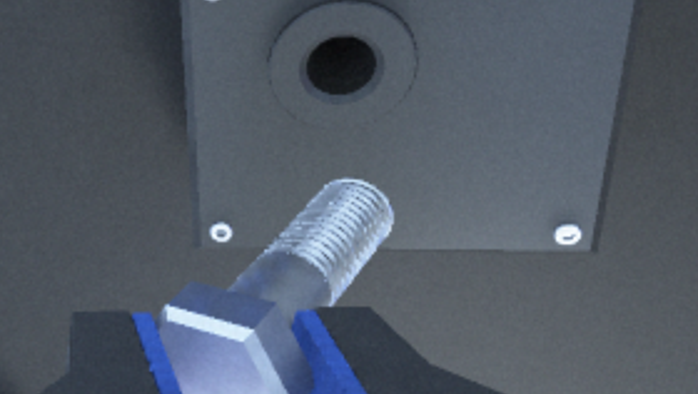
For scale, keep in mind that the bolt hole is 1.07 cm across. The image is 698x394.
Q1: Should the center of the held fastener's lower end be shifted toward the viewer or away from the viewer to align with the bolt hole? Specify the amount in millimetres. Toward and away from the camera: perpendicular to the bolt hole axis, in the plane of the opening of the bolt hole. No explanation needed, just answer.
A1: 1.6 mm toward
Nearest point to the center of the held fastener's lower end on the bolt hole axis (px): [359, 200]
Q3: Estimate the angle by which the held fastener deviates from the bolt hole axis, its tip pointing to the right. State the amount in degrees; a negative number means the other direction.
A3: 21
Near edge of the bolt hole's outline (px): [337, 39]
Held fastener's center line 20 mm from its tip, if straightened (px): [365, 301]
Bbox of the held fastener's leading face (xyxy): [317, 177, 394, 244]
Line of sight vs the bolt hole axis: 23 degrees
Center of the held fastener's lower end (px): [354, 211]
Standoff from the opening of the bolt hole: 44.1 mm
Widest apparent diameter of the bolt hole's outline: 71 px
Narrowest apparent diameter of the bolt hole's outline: 59 px
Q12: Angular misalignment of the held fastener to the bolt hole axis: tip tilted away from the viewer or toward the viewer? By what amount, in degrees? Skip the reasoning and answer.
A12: 8 degrees away
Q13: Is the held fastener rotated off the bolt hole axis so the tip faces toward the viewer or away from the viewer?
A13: Away
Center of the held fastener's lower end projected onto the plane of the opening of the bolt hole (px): [337, 78]
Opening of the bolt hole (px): [341, 68]
